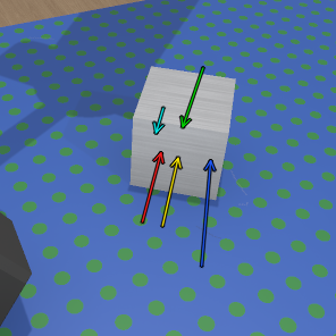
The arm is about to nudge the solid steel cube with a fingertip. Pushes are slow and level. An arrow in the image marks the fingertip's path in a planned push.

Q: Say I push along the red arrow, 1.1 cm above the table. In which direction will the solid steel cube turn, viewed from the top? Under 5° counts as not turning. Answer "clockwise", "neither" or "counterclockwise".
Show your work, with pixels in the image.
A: The push goes from (142, 222) to (160, 152).
In the image, it goes mostly up.
The center of mass is at (182, 132). Projected to the push's height, it's at (180, 148).
The push's line passes left of the center of mass.
Pushing up, left of the center of mass, turns it clockwise.
Answer: clockwise
